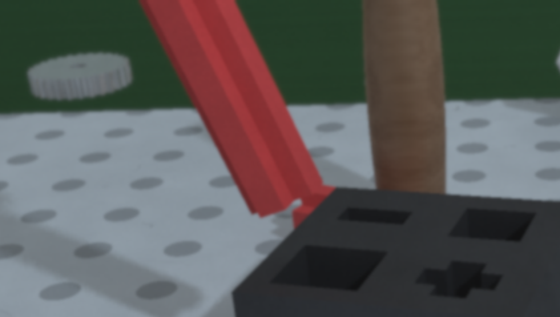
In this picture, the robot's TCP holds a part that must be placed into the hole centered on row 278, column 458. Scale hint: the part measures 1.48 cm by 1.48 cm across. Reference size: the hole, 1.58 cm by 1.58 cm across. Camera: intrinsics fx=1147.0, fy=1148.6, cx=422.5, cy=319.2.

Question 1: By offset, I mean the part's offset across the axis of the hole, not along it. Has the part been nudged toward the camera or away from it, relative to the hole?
Away from it

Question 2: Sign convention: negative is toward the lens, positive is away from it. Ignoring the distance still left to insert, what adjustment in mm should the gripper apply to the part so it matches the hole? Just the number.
-18.3

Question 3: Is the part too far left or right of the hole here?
left

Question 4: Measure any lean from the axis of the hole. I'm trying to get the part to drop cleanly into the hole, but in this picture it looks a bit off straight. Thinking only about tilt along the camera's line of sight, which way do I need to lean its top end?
Toward the camera

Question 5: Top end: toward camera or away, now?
away

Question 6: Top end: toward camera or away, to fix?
toward

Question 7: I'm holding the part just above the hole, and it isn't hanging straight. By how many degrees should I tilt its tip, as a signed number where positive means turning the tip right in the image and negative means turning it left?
-20°

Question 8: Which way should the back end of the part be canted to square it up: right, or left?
It should be canted right.
